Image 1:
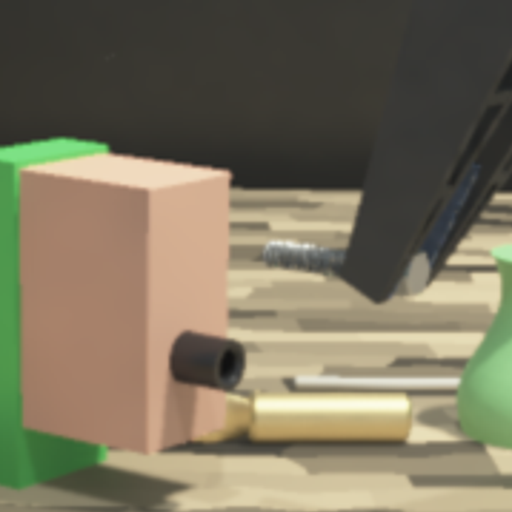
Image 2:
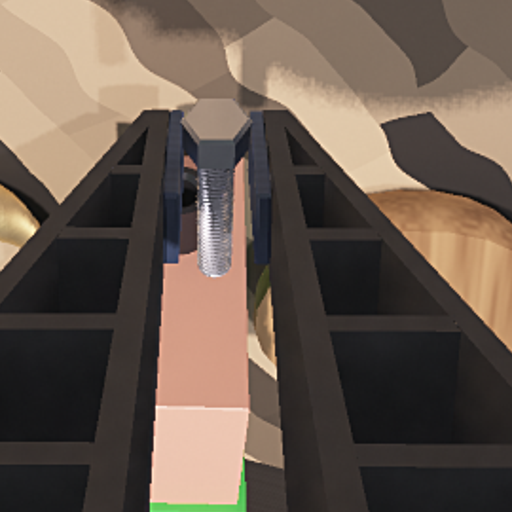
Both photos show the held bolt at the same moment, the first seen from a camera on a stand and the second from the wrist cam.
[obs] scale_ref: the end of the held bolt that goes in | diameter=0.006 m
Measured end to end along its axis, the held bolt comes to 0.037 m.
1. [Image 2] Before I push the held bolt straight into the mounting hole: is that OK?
No. Tilt the held bolt's rear end 2.1° right, pivoting on its leading end. Move the held bolt 7 mm left and 28 mm farther from the camera. Then push it straight in.
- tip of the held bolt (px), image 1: [270, 254]
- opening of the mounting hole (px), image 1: [230, 365]
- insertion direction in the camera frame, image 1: [-0.83, -0.21, 0.51]
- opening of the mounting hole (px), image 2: [179, 189]
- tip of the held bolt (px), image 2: [214, 264]
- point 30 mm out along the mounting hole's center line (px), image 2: [184, 80]
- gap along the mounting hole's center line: 14 mm
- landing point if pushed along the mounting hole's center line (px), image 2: [210, 312]
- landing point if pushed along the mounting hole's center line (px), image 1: [216, 245]
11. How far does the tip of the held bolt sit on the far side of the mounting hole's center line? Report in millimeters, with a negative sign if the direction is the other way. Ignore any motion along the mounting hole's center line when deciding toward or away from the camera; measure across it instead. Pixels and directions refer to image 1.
-13
